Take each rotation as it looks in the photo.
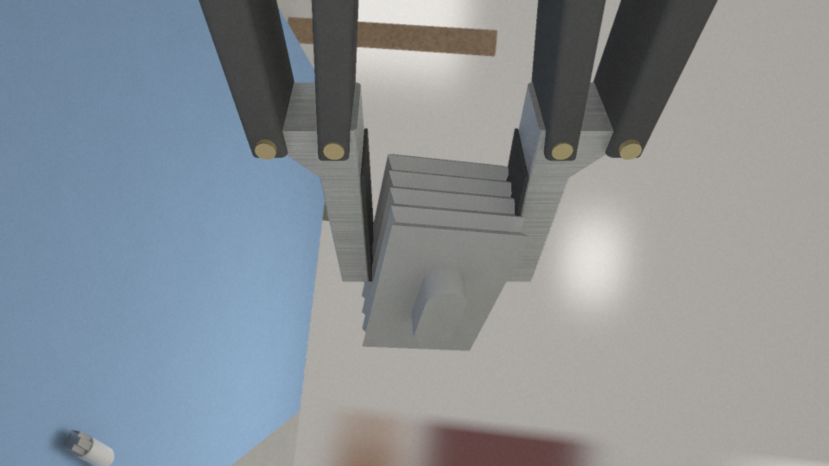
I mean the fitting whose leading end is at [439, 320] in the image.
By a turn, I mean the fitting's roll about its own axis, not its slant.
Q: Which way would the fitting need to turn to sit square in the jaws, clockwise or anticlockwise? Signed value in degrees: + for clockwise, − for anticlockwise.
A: -11
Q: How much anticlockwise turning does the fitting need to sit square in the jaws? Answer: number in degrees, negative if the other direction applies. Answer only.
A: 11
